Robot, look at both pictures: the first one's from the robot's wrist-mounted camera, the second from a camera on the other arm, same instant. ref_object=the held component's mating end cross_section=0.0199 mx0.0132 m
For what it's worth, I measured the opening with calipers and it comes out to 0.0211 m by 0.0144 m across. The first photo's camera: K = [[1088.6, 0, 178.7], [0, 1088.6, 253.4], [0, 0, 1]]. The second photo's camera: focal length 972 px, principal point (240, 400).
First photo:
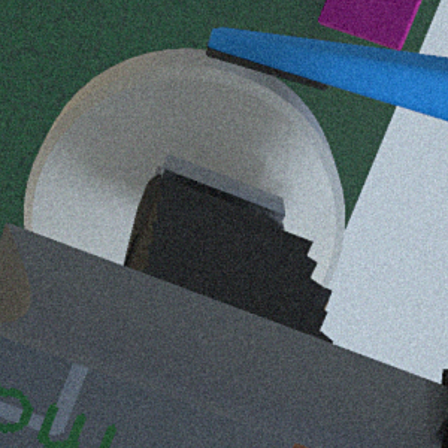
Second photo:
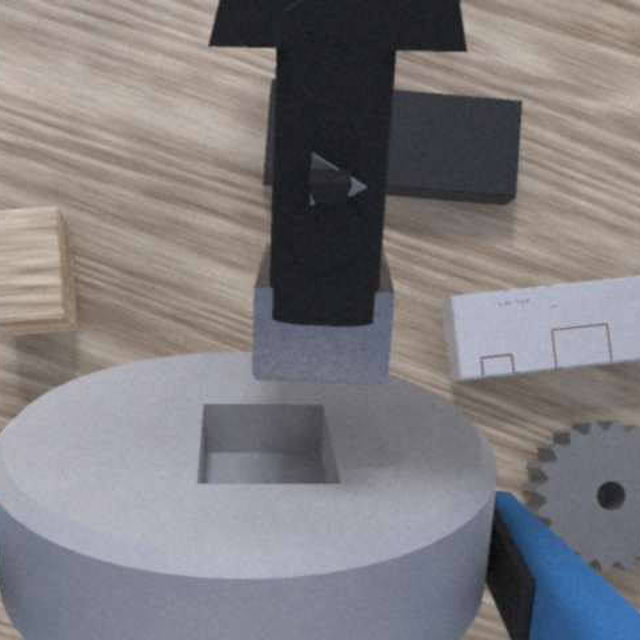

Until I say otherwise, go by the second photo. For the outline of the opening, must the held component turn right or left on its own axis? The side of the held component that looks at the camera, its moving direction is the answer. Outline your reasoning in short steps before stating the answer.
Across its tip, its midline runs from (261, 349) to (379, 355)
Matched to the opening, that would run from (261, 351) to (378, 353)
So it's rolled about 5° left
So: Right
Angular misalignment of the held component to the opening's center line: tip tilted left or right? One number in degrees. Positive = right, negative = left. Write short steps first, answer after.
Tip at (319, 352)
30 mm back along its center line: (335, 54)
If it were straight, that would be at (330, 54)
The difference has a component of 4.2 px right
At about 10.51 px/mm, that's 4.2 / 10.51 = 0.4 mm
Its rear end leans asin(0.4 / 30) = 1° that way, so its tip points left
So: -1
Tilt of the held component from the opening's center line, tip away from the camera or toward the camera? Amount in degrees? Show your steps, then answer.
If it were straight, the held component would be seen about 71° from end-on
It's seen about 72° from end-on
Its rear end leans 72 - 71 = 1° away from the camera, so its tip points toward the camera
So: Toward, 1°
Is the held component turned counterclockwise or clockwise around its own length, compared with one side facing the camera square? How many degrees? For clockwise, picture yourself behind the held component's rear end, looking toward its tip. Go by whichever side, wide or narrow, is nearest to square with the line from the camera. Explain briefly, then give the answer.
Across its tip, its midline runs from (261, 349) to (379, 355)
Square to the camera, that would run from (261, 349) to (379, 355)
So it's rolled about 0°
So: 0°
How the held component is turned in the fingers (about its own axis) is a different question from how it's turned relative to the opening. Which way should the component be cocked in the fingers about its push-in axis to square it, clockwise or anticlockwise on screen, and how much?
anticlockwise, 20°
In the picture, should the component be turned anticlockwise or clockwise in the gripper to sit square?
anticlockwise
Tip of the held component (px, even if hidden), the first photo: (210, 209)
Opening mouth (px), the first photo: (204, 220)
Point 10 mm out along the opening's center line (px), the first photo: (203, 241)
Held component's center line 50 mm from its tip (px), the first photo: (203, 344)
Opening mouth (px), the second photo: (265, 440)
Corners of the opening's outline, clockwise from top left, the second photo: (203, 404), (323, 404), (340, 484), (197, 483)
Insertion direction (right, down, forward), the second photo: [0.00, 0.93, 0.37]
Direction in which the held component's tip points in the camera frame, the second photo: [-0.02, 0.93, 0.36]
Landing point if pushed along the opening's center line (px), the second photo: (316, 438)
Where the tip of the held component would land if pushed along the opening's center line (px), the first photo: (211, 189)
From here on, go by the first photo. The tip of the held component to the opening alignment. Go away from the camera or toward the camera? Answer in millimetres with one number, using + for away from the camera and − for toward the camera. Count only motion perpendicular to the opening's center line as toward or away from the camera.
5.6
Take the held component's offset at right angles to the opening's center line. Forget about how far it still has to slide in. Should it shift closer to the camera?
No
